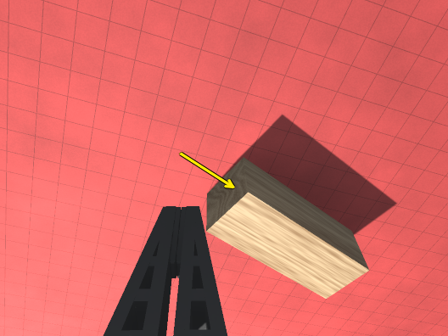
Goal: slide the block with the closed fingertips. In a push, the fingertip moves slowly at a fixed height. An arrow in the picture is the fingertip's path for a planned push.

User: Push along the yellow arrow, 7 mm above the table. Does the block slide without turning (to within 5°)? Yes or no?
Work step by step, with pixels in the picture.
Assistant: The push goes from (181, 153) to (233, 186).
In the picture, it goes mostly right.
The center of mass is at (286, 231). Projected to the push's height, it's at (284, 219).
The push's line passes through the center of mass.
Pushing right, through the center of mass, slides it with almost no turn.
Answer: Yes
